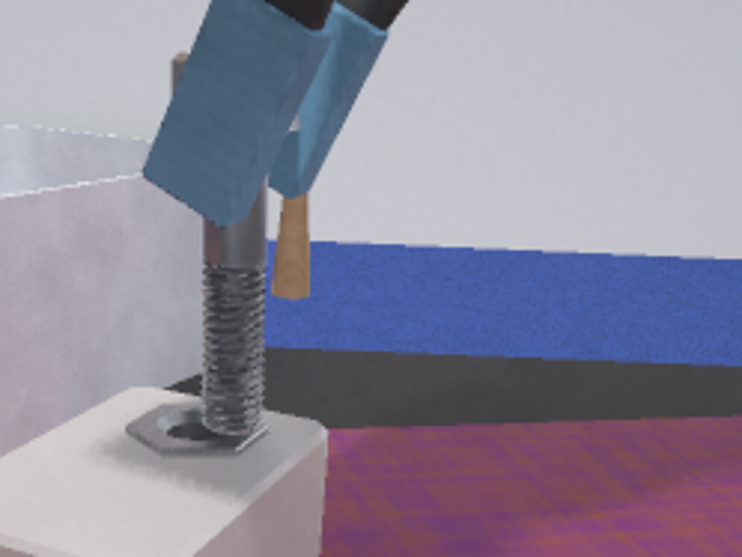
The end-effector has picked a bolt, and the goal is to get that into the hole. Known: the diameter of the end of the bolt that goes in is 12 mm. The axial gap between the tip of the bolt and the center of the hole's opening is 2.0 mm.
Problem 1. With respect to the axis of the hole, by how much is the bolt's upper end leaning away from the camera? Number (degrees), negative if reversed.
0
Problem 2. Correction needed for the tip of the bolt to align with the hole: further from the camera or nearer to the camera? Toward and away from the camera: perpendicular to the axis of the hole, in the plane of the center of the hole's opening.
further
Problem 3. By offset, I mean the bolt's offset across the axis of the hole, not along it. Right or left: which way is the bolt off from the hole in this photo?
It's off to the right.
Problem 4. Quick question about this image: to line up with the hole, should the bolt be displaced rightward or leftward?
It should be displaced leftward.
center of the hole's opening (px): (197, 424)
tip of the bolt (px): (232, 423)
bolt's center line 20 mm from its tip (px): (233, 322)
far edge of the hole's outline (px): (198, 413)
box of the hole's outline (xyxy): [166, 413, 228, 436]
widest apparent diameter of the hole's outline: 62 px
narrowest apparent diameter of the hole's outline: 23 px
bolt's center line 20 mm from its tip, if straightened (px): (235, 322)
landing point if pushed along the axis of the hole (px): (231, 433)
